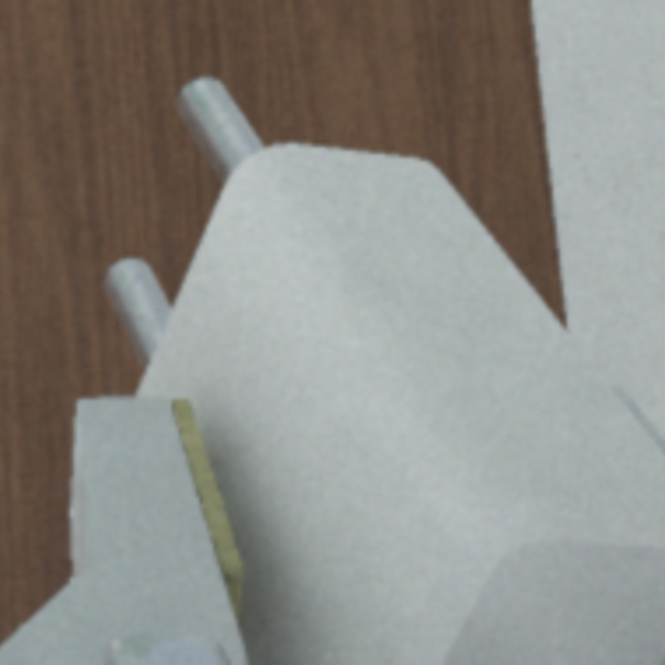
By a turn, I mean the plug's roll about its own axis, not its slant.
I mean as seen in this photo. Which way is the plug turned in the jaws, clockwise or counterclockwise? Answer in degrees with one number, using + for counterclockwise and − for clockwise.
-16

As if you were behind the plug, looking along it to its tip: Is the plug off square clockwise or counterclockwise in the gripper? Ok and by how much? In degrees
16° clockwise

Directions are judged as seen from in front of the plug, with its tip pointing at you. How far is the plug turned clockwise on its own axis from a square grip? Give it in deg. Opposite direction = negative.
-16
